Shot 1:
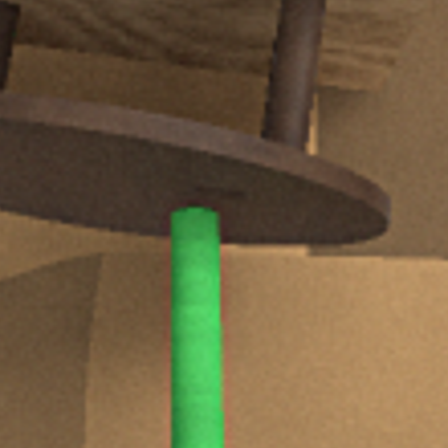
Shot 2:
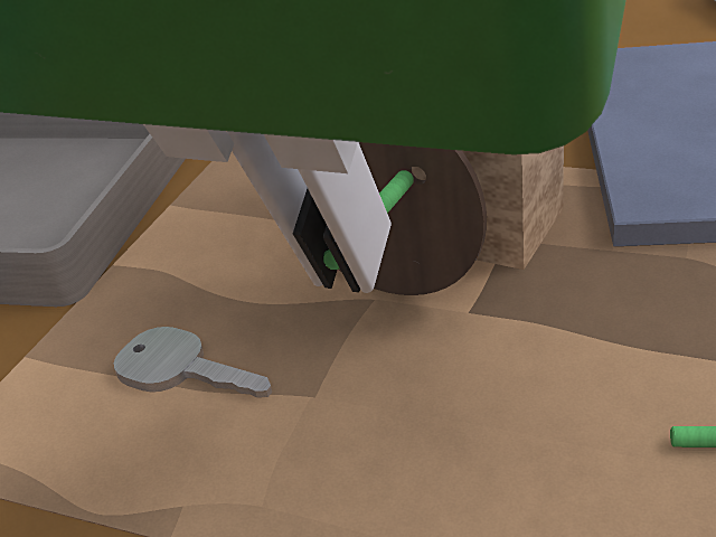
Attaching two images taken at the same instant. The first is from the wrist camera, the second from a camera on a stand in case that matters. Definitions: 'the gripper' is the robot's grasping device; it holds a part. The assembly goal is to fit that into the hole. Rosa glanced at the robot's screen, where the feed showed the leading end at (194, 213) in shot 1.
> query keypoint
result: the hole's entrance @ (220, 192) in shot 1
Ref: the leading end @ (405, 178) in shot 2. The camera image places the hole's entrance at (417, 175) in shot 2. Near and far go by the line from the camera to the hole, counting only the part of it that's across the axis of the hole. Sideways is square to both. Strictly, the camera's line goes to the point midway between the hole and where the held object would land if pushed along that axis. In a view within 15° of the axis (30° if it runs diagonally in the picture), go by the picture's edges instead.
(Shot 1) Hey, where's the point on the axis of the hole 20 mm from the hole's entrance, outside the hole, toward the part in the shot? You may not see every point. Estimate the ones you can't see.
(194, 372)

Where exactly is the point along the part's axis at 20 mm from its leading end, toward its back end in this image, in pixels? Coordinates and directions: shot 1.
(196, 393)

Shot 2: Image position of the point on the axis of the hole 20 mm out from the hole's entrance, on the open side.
(386, 210)

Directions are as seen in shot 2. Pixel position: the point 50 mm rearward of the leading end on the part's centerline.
(344, 246)

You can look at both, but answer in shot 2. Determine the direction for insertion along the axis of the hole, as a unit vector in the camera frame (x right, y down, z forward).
[0.47, -0.55, 0.69]

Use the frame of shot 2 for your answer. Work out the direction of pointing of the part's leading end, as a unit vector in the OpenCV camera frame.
[0.34, -0.42, 0.84]

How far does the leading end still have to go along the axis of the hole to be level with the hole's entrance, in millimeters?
2.7 mm

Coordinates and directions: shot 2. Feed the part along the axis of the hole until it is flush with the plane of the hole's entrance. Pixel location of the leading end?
(409, 174)

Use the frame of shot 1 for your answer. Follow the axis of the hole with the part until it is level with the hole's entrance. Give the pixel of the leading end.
(197, 189)

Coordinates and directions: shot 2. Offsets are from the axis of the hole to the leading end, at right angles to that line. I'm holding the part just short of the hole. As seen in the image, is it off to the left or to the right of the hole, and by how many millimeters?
To the left, 2.0 mm

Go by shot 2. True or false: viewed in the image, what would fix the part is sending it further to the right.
True

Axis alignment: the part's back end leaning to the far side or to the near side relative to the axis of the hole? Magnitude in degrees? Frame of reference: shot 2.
near side, 14°

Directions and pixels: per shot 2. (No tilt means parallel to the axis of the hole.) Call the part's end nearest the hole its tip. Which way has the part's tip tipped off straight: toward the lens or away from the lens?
Away from the lens, by 14°.

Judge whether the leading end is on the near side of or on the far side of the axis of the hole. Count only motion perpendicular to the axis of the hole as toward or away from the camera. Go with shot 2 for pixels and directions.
far side
